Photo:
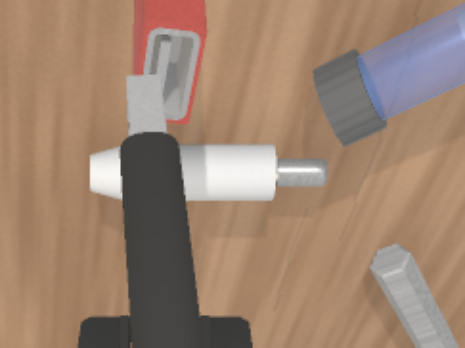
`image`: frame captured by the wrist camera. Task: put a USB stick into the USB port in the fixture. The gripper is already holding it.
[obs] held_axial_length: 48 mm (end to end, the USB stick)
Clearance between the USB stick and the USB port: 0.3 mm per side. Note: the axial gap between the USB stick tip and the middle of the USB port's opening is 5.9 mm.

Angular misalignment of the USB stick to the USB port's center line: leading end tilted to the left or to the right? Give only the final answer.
left

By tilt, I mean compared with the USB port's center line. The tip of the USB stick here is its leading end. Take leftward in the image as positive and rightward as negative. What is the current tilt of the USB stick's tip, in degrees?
3.4°

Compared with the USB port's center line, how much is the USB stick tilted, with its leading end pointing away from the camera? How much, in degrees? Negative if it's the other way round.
-0.4

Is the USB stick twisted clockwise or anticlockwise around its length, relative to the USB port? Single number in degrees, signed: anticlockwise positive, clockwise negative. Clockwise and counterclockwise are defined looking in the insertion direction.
7.9

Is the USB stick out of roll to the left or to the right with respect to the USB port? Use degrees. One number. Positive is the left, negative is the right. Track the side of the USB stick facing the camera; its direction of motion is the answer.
7.9

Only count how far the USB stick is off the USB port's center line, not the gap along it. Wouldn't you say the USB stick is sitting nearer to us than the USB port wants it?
No

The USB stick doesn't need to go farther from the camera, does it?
No, it doesn't.

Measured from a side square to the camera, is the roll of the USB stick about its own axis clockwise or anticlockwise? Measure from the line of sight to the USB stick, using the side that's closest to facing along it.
clockwise

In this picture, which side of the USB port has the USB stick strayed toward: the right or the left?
It has strayed toward the left.

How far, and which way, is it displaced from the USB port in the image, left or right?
3 mm left
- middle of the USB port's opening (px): (168, 76)
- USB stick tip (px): (144, 111)
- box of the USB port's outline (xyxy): [143, 33, 194, 115]
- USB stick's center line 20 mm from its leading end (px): (154, 220)
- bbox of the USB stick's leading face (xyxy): [125, 73, 161, 147]
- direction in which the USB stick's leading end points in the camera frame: [-0.07, -0.83, 0.56]
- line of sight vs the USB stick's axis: 39.2 deg
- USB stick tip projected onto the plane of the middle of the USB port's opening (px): (144, 83)
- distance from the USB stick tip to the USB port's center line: 4 mm
